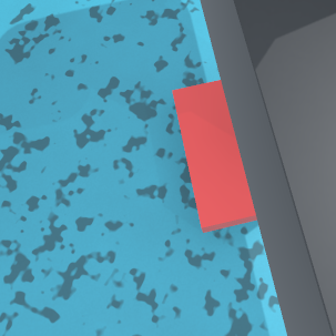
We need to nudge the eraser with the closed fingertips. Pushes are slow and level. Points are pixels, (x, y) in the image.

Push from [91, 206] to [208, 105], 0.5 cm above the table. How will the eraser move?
It slides, and turns clockwise by about 35° (seen from above).
